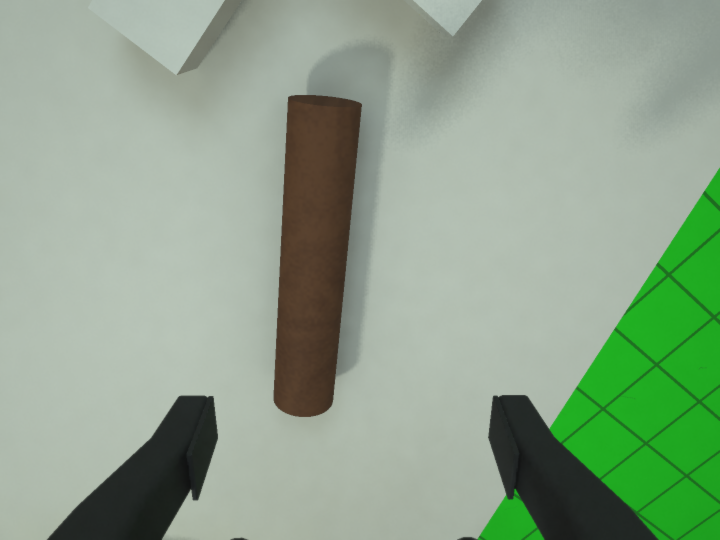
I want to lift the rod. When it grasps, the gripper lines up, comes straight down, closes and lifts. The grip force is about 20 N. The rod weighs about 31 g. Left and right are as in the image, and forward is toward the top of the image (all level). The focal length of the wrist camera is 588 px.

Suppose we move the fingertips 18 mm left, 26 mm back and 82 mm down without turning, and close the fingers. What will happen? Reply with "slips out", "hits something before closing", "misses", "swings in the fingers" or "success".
success

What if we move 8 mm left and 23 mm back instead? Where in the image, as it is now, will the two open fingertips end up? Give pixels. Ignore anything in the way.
(196, 488) and (454, 487)

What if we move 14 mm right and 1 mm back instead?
(271, 418) and (544, 417)

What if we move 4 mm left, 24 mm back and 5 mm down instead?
(211, 477) and (462, 476)

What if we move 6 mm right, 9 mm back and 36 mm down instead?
(263, 369) and (483, 369)

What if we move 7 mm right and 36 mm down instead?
(263, 343) and (486, 343)

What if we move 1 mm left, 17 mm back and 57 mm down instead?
(252, 355) and (448, 355)

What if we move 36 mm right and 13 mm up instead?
(358, 450) and (654, 449)

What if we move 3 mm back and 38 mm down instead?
(243, 349) and (463, 349)
